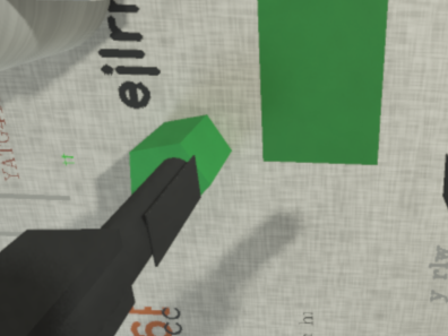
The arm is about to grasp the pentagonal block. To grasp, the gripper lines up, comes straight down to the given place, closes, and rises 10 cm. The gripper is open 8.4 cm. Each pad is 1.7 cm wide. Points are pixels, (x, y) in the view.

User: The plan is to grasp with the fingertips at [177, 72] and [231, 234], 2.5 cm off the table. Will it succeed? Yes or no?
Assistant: Yes
